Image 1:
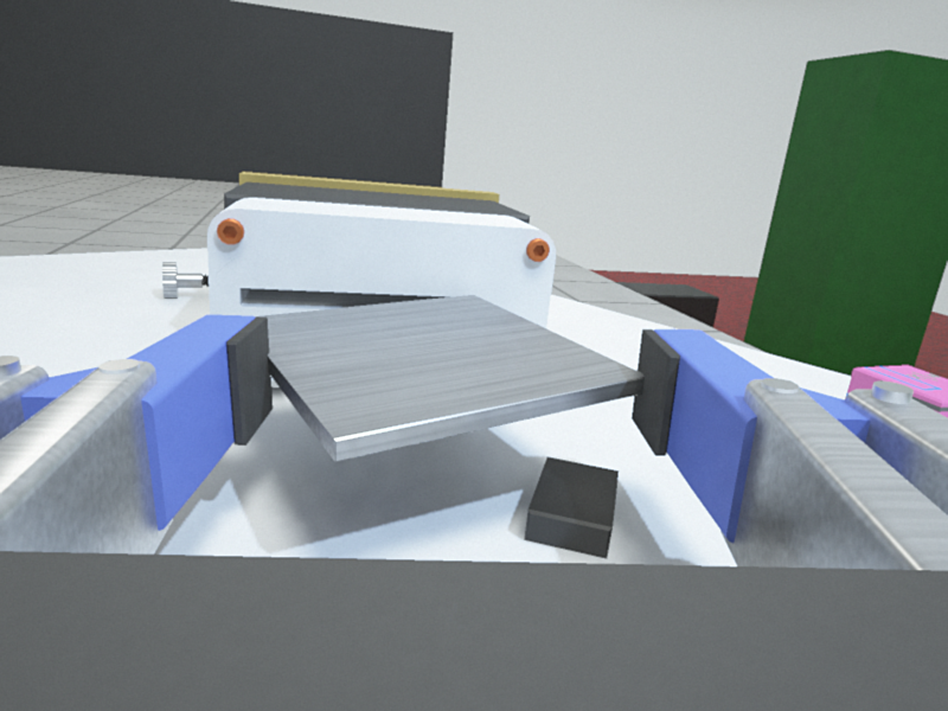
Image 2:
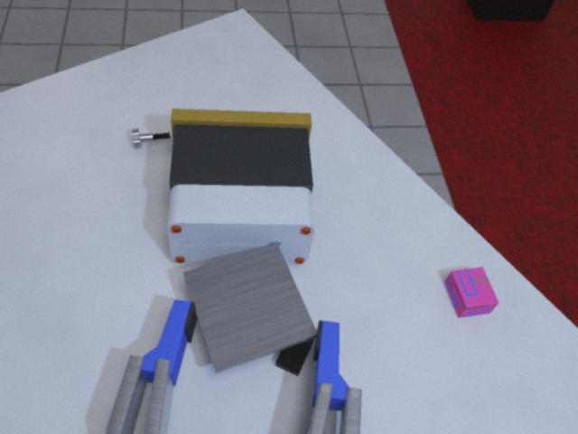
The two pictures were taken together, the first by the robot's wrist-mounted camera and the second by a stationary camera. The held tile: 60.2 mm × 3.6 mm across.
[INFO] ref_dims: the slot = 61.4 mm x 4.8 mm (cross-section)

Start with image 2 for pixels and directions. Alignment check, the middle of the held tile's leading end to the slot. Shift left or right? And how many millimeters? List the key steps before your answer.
Leading end at (231, 258), slot at (231, 243)
Gap along the axis ≈ 10.9 mm
Pushed straight in, it lands at (231, 243)
Its miss has a component of 0.0 px left
Scale that way ≈ 1.62 px/mm
Offset = 0.0 / 1.62 = 0.0 mm
So: 0.0 mm

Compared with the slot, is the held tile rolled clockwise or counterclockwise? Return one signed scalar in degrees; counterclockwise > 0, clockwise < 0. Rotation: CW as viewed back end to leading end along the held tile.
+3

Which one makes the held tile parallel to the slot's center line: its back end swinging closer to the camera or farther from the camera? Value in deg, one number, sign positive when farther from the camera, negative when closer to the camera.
0

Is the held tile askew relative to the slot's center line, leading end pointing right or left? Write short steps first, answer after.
Leading end at (231, 258)
50 mm back along its center line: (259, 331)
If it were straight, that would be at (230, 335)
The difference has a component of 29.1 px right
At about 1.79 px/mm, that's 29.1 / 1.79 = 16.3 mm
Its back end leans asin(16.3 / 50) = 19° that way, so its leading end points left
So: Left
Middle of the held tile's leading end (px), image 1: (366, 312)
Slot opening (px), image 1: (364, 302)
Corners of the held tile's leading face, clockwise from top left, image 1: (237, 317), (473, 294), (473, 307), (238, 333)
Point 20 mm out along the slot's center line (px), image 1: (368, 322)
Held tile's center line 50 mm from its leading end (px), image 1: (469, 383)
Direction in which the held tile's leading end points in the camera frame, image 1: [-0.51, -0.31, 0.80]
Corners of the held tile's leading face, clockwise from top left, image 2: (182, 272), (277, 242), (277, 245), (183, 275)
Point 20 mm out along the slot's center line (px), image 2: (230, 271)
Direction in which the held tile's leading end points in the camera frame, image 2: [-0.37, -0.78, 0.51]
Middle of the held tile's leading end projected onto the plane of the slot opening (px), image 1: (364, 301)
